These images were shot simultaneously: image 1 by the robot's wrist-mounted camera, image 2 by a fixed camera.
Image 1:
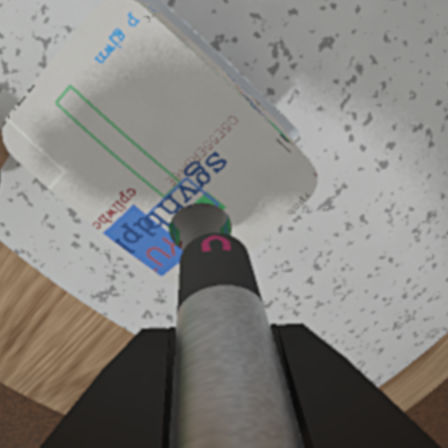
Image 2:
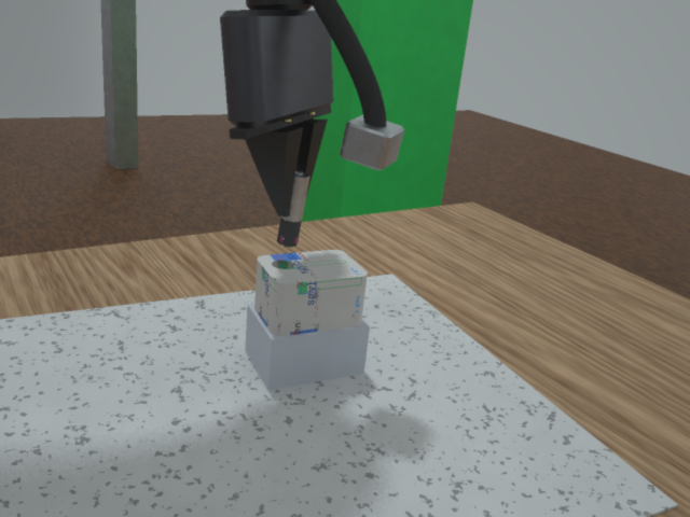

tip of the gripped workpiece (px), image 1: (214, 261)
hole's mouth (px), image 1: (200, 229)
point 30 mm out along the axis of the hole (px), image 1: (205, 313)
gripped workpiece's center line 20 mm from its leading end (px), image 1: (221, 323)
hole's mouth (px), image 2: (282, 264)
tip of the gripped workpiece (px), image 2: (287, 242)
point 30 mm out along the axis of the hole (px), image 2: (285, 224)
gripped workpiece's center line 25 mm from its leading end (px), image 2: (292, 209)
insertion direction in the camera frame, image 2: [-0.10, 0.93, 0.37]
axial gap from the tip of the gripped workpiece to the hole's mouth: 17.7 mm
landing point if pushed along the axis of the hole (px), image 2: (285, 266)
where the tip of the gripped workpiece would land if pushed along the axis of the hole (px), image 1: (209, 218)
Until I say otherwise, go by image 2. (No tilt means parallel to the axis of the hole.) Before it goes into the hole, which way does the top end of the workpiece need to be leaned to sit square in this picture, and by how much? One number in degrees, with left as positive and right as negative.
5°
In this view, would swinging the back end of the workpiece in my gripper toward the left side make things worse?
No
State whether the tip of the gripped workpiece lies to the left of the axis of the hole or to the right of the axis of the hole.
right
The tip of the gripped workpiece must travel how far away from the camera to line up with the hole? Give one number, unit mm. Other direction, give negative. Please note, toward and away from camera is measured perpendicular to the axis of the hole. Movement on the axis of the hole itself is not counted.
3.4
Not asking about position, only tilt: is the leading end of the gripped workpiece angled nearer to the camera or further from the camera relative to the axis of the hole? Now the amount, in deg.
2 degrees further
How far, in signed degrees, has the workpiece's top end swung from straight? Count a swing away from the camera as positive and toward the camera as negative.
-2°
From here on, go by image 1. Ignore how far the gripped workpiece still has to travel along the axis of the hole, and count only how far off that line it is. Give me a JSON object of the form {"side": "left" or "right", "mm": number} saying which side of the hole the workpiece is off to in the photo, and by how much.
{"side": "right", "mm": 2.5}
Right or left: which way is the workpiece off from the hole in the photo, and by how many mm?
Right, 2.5 mm
